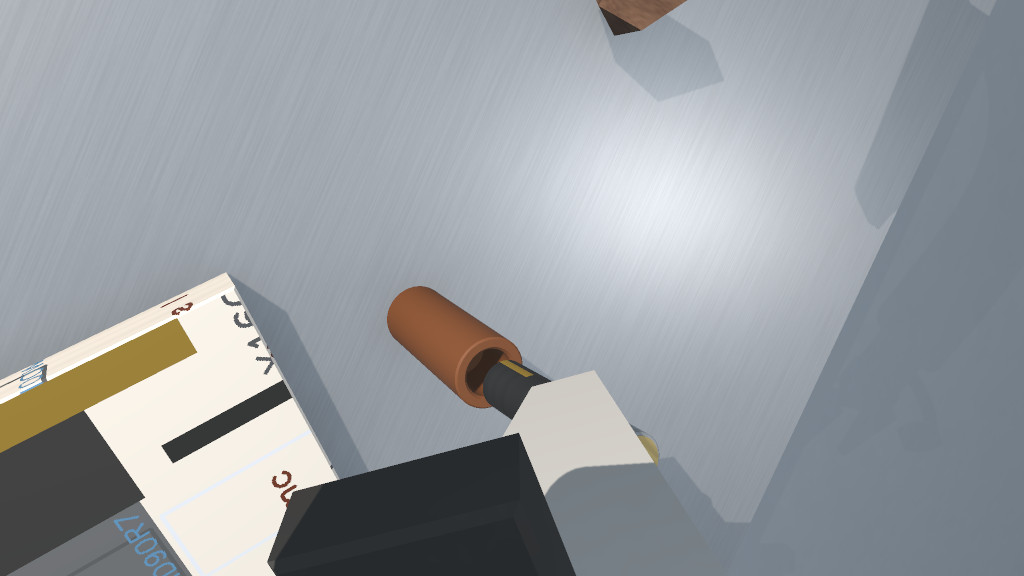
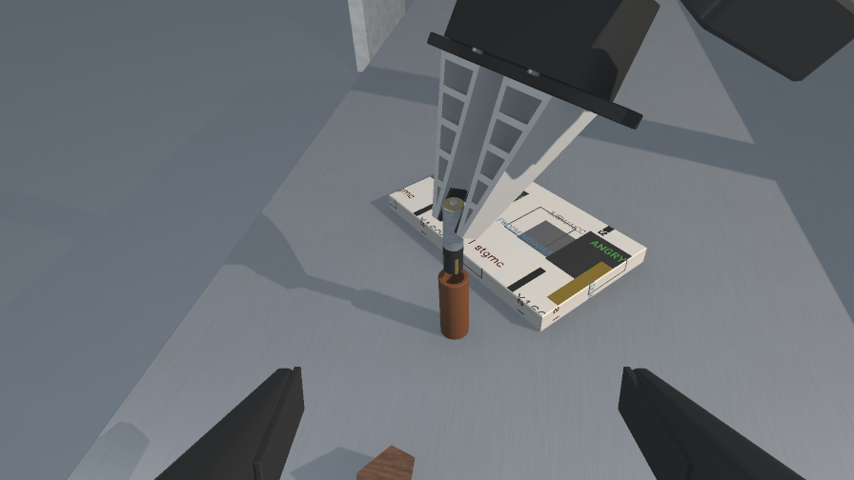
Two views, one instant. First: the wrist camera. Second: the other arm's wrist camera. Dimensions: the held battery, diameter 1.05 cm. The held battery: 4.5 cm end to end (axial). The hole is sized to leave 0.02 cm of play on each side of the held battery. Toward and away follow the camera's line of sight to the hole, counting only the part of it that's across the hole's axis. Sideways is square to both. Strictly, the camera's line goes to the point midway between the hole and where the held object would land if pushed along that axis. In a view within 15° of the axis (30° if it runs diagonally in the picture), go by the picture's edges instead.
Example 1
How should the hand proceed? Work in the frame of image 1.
Swing the held battery's back end 3° down in the image and 3° farther from the camera, pivoting on its tip. Then slide it straight in.
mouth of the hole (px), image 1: [490, 373]
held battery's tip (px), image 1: [504, 383]
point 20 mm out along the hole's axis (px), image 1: [537, 410]
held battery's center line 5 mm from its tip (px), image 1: [516, 391]
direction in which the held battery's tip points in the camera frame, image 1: [-0.48, -0.18, 0.86]
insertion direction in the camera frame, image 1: [-0.48, -0.26, 0.84]
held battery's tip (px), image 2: [452, 267]
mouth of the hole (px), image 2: [453, 276]
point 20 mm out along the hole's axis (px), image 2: [452, 247]
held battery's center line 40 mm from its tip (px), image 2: [453, 210]
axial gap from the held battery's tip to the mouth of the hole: 6.2 mm
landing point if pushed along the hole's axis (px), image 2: [453, 276]
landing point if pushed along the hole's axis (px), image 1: [490, 373]
